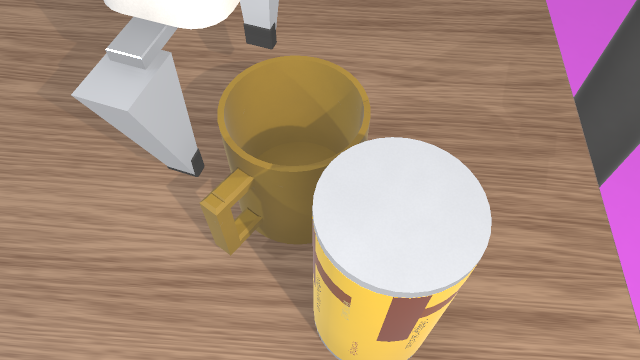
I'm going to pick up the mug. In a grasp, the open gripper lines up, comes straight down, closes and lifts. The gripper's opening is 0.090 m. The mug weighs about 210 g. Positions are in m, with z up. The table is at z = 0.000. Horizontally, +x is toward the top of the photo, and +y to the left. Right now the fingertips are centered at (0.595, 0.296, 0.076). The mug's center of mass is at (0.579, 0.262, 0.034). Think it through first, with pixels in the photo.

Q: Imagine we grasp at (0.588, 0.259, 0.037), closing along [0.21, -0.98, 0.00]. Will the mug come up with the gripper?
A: Open fingertips: (222, 164) and (365, 139)
Their height above the table: 0.037 m
Way in: clear.
The fingers overlap it by 0.045 m from their tips.
Width at the pads: 0.081 m
Once gripped, the pads press on it head-on.
Weight: about 210 g
Center of mass: (291, 166), 0.009 m horizontally from the middle of where it's gripped
The pads can hold that.
Answer: Yes.
